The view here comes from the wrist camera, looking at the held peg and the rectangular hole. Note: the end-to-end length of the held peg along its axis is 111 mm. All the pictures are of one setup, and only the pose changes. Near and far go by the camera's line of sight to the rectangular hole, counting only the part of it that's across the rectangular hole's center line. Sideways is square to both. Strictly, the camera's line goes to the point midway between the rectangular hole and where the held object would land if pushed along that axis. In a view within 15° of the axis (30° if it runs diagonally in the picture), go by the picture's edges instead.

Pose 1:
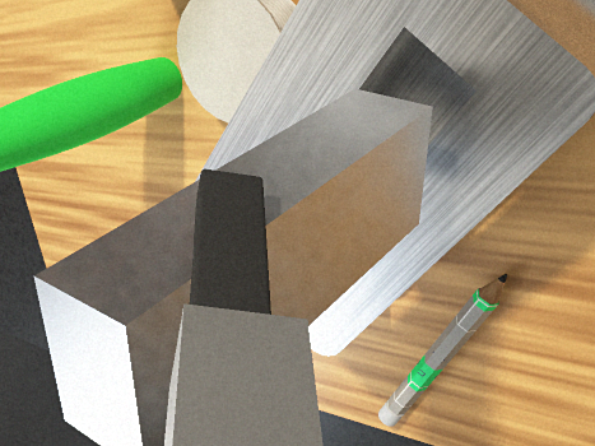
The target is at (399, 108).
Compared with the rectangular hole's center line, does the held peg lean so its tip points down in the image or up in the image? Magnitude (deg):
up, 1 degree
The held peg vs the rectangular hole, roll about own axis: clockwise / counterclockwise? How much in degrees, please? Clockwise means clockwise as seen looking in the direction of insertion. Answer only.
counterclockwise, 31 degrees
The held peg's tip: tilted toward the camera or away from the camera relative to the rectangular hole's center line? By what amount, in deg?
toward, 2 degrees
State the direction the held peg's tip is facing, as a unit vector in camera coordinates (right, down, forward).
[0.63, -0.42, 0.66]

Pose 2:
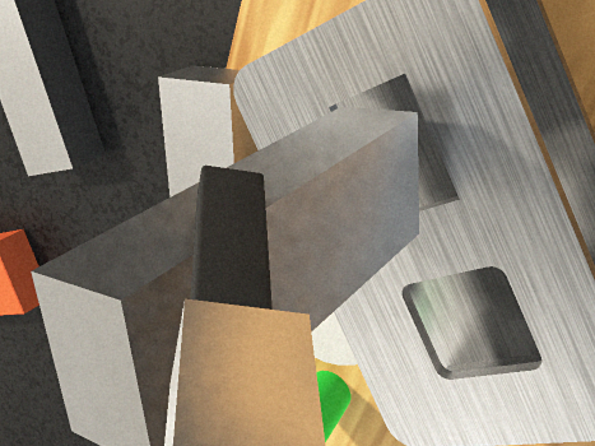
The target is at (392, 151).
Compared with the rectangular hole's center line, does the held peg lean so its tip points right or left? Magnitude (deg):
right, 3 degrees
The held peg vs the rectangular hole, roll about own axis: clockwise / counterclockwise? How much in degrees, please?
clockwise, 24 degrees
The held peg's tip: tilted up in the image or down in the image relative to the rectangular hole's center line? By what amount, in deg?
up, 2 degrees
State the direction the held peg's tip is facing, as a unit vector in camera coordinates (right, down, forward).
[0.61, -0.38, 0.70]

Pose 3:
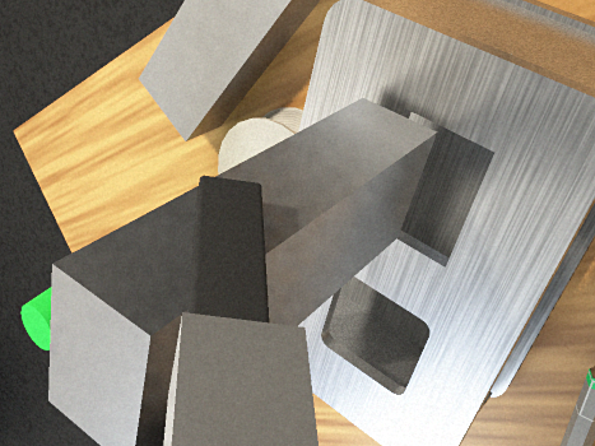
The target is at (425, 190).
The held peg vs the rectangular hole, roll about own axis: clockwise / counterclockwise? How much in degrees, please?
0 degrees
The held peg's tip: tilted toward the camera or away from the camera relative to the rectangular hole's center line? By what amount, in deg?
away, 3 degrees
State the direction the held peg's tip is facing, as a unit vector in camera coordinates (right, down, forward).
[0.61, -0.38, 0.70]

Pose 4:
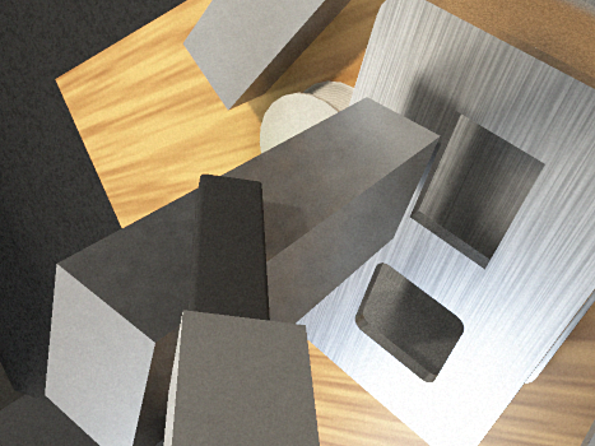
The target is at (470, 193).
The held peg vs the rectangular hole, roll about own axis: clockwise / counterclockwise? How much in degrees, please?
counterclockwise, 1 degree
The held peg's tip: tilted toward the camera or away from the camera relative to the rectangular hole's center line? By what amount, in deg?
away, 9 degrees
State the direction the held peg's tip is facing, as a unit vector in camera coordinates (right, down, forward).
[0.61, -0.38, 0.70]

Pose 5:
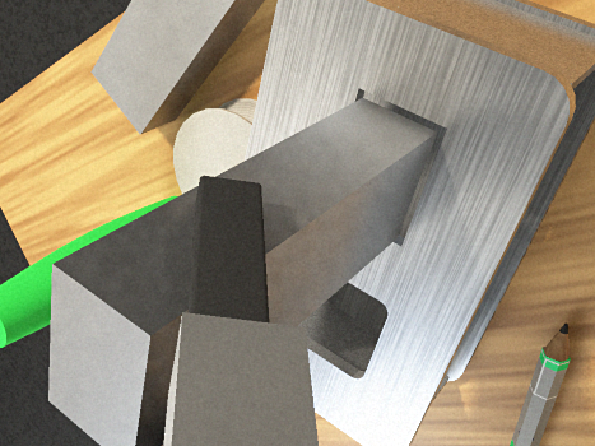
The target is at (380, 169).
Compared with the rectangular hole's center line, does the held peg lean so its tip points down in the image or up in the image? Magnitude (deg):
0 degrees
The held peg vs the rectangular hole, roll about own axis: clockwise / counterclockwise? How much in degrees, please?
0 degrees
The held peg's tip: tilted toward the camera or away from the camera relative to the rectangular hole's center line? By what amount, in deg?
0 degrees
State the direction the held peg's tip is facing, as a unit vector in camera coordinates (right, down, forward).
[0.61, -0.38, 0.70]

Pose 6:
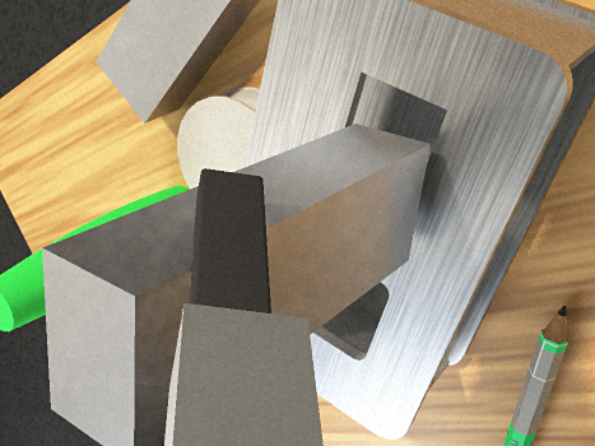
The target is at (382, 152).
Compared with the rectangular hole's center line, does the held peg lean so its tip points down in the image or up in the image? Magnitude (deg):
down, 4 degrees
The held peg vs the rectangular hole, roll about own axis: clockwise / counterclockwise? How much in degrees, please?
counterclockwise, 11 degrees
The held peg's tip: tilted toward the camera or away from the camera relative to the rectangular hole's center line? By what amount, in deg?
away, 3 degrees
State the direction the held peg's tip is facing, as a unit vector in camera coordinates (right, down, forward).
[0.62, -0.29, 0.72]

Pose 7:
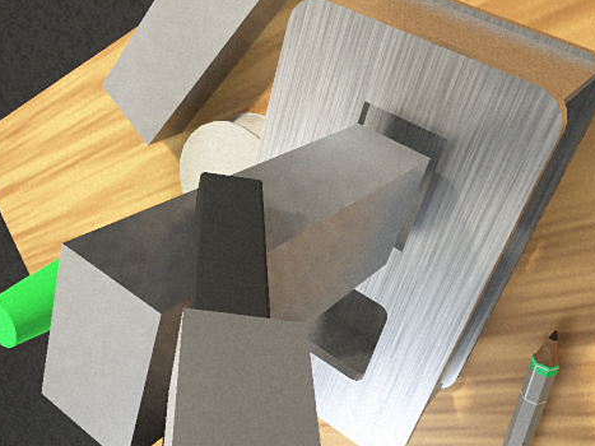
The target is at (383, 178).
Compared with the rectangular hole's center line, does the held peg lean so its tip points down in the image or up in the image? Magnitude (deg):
down, 2 degrees
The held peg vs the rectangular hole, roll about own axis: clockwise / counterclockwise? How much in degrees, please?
0 degrees
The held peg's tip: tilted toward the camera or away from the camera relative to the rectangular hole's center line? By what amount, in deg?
away, 3 degrees
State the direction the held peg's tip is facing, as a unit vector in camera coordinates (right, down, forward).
[0.59, -0.29, 0.76]

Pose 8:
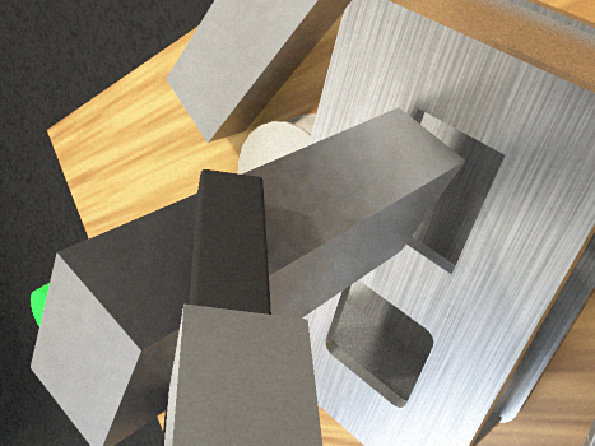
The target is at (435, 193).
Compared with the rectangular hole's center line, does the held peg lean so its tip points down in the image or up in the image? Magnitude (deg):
up, 2 degrees
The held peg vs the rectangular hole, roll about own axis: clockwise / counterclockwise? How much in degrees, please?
clockwise, 12 degrees
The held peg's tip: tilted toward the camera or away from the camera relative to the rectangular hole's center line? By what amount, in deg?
away, 2 degrees
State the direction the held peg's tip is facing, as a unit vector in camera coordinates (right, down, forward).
[0.68, -0.33, 0.66]
